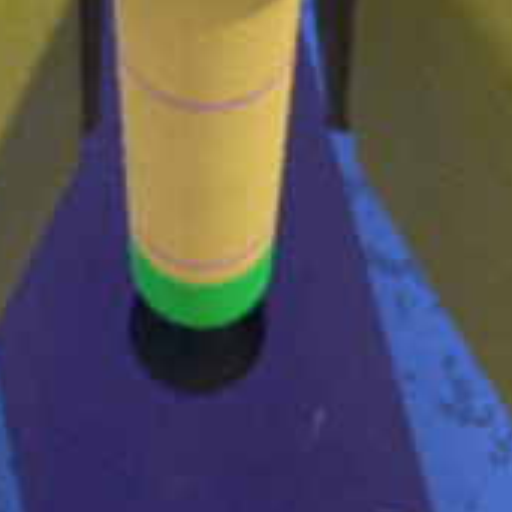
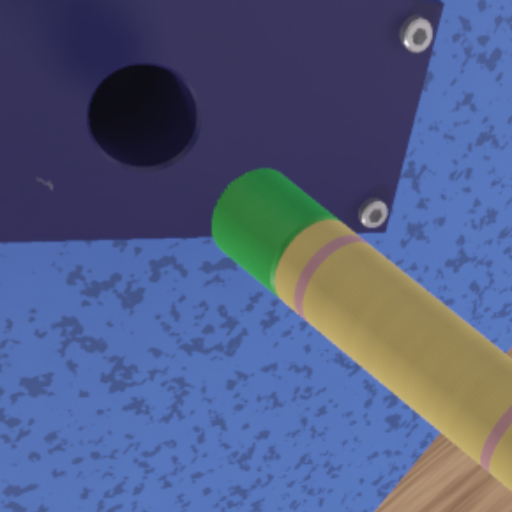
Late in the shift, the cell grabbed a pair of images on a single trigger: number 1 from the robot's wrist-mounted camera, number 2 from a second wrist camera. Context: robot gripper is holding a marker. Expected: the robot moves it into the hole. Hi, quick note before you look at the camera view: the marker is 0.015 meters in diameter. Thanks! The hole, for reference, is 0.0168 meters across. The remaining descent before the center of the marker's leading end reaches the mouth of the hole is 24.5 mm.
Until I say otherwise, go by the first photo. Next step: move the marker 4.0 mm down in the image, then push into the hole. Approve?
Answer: Not yet. Swing the marker's tail end 13° down in the image, pivoting on its leading end. Then make that move, and guide it straight in.
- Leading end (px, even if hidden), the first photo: (201, 262)
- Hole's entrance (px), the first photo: (197, 322)
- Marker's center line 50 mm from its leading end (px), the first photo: (205, 58)
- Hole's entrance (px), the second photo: (146, 119)
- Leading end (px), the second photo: (248, 209)
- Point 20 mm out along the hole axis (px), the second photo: (209, 188)
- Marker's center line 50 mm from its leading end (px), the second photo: (488, 405)
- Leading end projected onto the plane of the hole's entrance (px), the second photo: (170, 125)
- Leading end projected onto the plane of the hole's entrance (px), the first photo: (195, 288)
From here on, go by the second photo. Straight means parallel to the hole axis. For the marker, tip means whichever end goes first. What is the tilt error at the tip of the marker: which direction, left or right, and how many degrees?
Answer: Left, 7°
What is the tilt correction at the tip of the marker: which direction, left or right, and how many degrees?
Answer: Right, 7°
